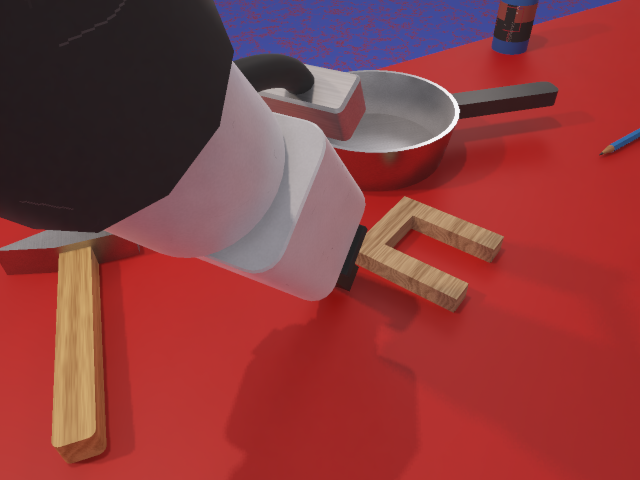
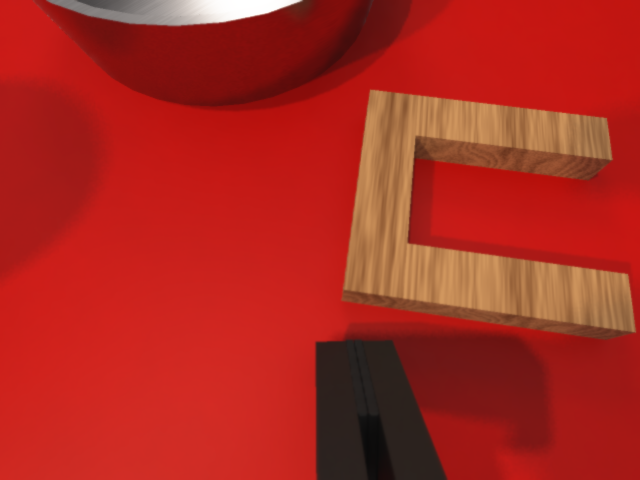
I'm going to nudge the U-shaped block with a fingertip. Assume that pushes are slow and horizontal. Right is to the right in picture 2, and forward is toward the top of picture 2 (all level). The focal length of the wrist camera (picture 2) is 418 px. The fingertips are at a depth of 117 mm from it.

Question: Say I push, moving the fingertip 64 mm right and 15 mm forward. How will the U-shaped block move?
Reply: It slides, and turns counterclockwise by about 10° (seen from above).

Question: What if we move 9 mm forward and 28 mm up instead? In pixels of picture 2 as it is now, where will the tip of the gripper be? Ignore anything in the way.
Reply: (361, 315)

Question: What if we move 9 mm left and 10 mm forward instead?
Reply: (322, 331)
